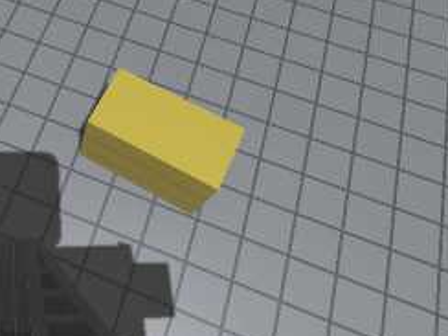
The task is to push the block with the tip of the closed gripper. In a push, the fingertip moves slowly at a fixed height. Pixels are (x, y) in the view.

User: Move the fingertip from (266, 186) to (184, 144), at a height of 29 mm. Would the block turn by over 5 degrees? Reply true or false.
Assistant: false
